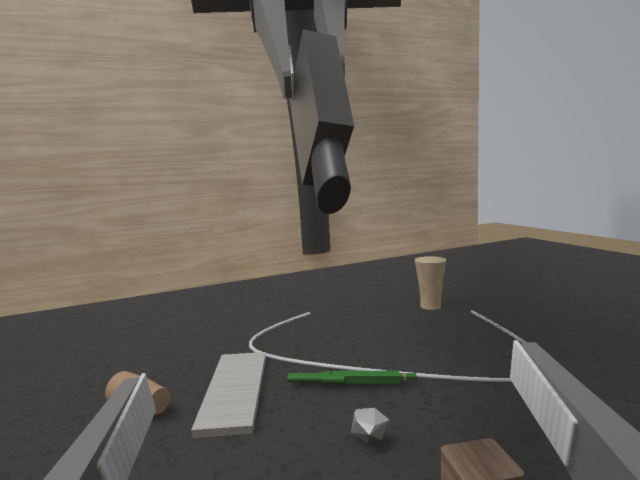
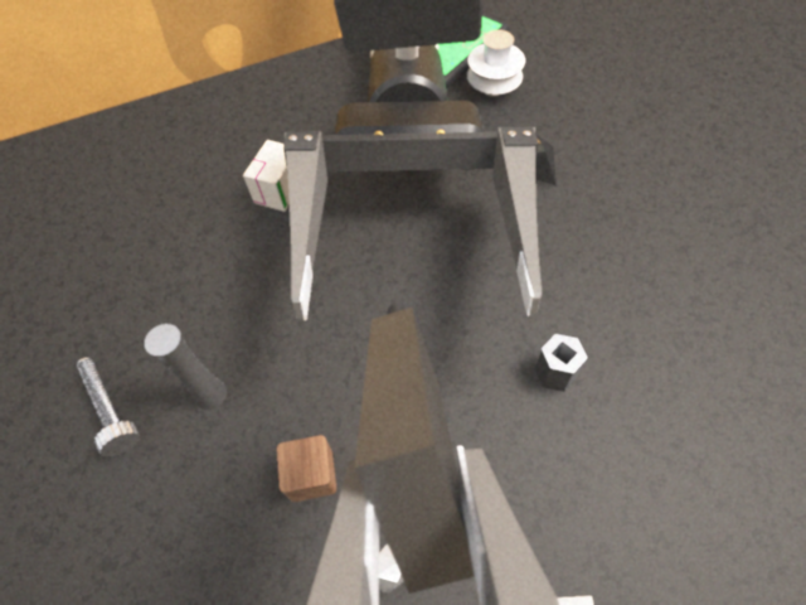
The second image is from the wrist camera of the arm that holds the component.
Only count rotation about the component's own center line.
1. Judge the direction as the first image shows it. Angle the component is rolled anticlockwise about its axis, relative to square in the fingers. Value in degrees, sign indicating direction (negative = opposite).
-13
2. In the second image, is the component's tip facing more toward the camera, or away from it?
Away
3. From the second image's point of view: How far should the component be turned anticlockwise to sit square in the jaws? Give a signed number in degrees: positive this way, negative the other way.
-13
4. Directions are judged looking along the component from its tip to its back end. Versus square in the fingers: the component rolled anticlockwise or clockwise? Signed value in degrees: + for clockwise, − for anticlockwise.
13
